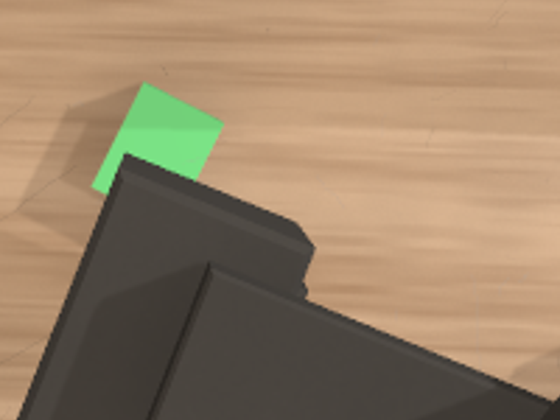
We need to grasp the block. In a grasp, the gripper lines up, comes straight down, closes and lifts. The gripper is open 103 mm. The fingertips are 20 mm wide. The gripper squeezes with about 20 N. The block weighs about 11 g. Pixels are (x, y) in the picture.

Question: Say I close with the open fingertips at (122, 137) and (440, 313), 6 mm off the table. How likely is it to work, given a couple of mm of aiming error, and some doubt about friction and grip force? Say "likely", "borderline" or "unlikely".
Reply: borderline
